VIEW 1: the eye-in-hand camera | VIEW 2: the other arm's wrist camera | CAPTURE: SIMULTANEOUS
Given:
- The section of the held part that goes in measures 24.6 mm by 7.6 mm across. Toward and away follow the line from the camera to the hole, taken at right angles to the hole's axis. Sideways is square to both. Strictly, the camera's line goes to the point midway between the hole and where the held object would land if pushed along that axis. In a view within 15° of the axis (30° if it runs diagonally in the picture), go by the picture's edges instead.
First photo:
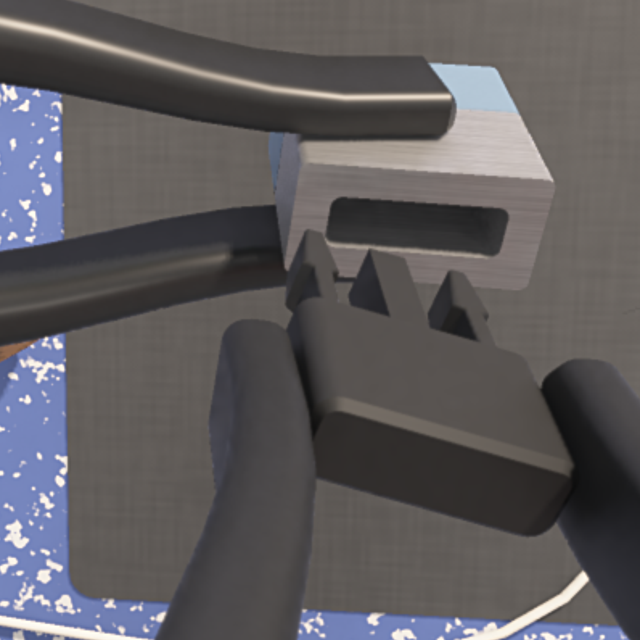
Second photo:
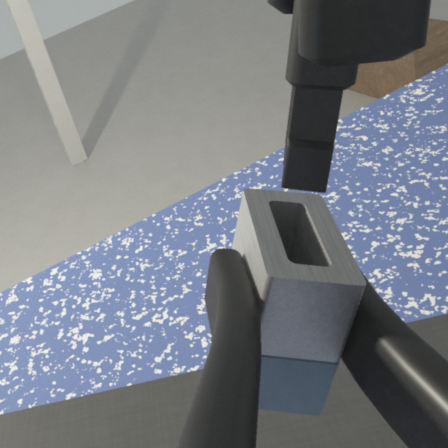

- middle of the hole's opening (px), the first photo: (415, 227)
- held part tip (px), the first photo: (375, 275)
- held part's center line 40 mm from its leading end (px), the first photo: (433, 465)
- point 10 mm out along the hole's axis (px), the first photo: (427, 266)
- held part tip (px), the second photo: (303, 163)
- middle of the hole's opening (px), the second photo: (297, 230)
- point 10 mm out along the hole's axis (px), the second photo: (307, 192)
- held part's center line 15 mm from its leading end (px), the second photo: (314, 89)
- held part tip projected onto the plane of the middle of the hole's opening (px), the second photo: (281, 253)
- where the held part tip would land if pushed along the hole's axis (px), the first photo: (355, 191)

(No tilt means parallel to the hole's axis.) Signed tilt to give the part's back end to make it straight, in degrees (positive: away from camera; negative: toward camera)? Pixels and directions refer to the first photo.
+5°

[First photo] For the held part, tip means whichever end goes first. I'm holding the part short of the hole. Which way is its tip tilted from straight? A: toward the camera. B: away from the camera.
B

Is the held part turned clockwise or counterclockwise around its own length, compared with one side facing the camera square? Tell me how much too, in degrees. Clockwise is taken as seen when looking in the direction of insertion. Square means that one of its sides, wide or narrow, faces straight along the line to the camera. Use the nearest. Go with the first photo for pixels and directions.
clockwise, 36°

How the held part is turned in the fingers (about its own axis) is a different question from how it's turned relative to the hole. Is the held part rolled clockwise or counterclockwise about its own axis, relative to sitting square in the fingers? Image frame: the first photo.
clockwise

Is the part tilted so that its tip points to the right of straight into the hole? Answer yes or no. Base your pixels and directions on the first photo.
no

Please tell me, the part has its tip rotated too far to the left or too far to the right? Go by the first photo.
Too far to the left.

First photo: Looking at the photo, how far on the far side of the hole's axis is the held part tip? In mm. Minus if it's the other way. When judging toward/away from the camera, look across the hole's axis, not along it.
-8.7

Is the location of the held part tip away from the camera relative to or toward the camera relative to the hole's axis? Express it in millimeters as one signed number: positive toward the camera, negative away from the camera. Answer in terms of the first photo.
8.7

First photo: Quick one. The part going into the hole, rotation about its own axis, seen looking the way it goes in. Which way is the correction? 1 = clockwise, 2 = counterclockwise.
2

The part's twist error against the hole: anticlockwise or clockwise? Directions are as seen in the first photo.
The twist error is clockwise.
